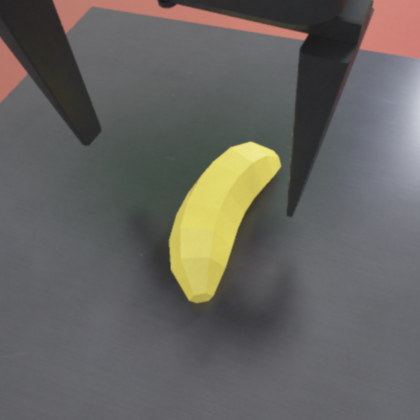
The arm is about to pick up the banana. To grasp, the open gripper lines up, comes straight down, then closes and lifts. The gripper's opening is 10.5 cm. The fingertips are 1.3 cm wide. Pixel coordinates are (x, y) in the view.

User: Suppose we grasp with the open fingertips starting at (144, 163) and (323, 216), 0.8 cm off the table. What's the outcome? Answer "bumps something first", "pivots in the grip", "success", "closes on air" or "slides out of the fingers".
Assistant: success
